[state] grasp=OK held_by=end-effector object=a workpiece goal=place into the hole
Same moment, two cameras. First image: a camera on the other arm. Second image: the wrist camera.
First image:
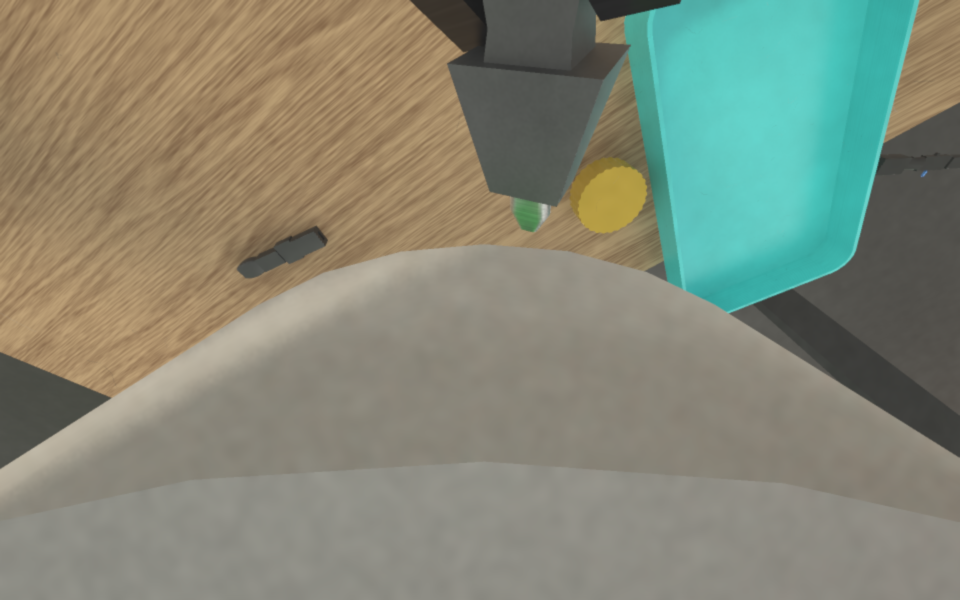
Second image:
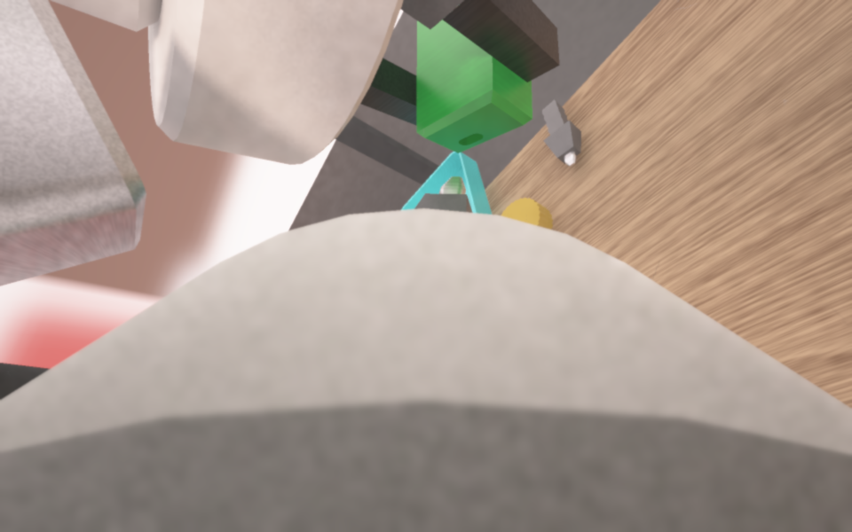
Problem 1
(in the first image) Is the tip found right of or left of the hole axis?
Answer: right

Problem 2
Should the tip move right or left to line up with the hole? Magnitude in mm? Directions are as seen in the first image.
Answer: left, 7 mm

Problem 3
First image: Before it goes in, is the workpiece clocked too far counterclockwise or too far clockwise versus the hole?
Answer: clockwise

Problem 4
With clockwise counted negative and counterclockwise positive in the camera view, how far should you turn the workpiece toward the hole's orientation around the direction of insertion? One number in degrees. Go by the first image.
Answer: +26°

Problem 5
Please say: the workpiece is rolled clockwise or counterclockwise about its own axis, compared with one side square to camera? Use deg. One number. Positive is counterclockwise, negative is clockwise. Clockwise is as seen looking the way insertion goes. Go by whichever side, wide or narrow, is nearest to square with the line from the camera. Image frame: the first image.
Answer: -19

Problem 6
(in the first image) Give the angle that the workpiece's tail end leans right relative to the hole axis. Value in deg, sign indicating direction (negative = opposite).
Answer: 0

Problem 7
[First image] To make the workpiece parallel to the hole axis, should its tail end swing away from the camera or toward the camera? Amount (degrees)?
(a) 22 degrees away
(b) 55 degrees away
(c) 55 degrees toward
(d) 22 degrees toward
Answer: a

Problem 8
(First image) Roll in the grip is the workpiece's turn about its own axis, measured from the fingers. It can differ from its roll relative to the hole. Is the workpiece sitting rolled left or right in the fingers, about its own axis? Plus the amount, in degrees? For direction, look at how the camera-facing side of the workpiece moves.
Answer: right, 19 degrees
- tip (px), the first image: (528, 228)
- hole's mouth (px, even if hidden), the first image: (499, 275)
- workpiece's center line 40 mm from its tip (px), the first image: (543, 23)
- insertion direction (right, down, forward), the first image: [0.01, 0.90, 0.44]
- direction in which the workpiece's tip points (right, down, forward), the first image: [0.04, 0.67, 0.74]
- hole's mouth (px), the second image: (470, 139)
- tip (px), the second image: (456, 178)
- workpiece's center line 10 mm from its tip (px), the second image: (450, 200)
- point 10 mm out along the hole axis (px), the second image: (471, 166)
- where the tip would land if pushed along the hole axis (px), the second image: (456, 146)
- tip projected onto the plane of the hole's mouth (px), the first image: (526, 275)
